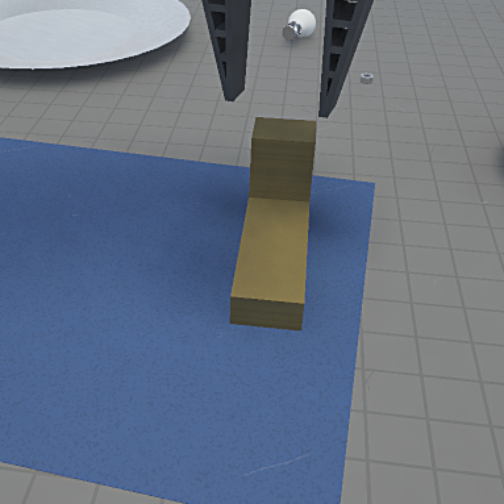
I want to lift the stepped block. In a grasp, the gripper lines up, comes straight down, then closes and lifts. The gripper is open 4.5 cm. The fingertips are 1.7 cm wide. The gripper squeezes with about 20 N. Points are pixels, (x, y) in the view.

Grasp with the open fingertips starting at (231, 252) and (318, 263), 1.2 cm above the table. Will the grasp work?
Yes
